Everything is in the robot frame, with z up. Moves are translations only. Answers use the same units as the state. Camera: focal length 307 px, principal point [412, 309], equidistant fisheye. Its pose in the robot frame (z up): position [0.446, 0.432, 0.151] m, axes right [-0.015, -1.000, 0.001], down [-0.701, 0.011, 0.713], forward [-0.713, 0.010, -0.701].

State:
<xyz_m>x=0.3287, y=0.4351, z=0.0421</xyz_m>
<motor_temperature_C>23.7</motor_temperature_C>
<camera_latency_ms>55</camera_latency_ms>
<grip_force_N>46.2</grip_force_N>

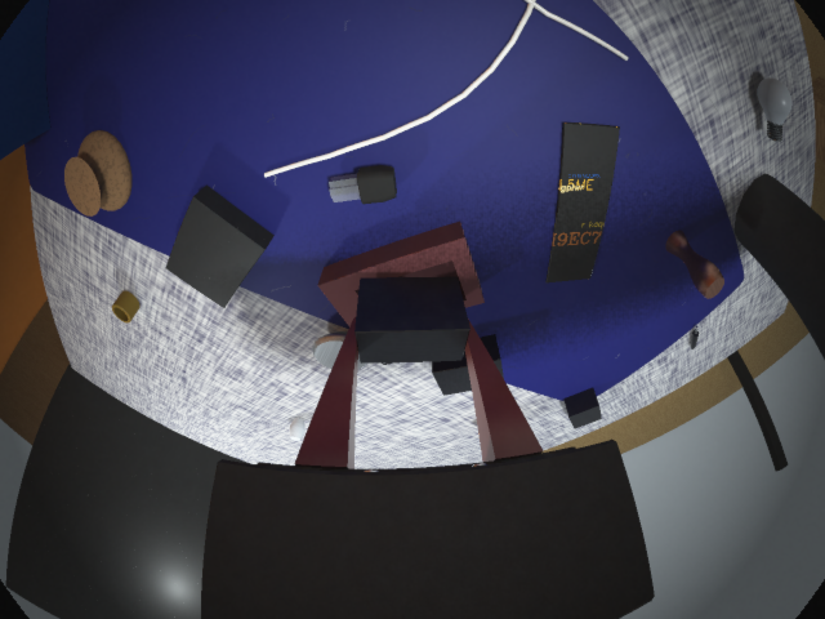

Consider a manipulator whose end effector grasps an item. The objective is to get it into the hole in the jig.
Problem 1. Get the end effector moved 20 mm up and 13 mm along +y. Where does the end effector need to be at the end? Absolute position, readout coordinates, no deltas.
x=0.3287, y=0.4481, z=0.0621

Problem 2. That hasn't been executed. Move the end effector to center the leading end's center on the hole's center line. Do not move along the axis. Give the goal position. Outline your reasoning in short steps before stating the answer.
Now at x=0.3287, y=0.4351, z=0.0421
Move by x=-0.0058, y=-0.0016, z=0.0000
x: 0.3287 - 0.0058 = 0.3229
y: 0.4351 - 0.0016 = 0.4335
z: 0.0421 + 0.0000 = 0.0421
Answer: x=0.3229, y=0.4335, z=0.0421
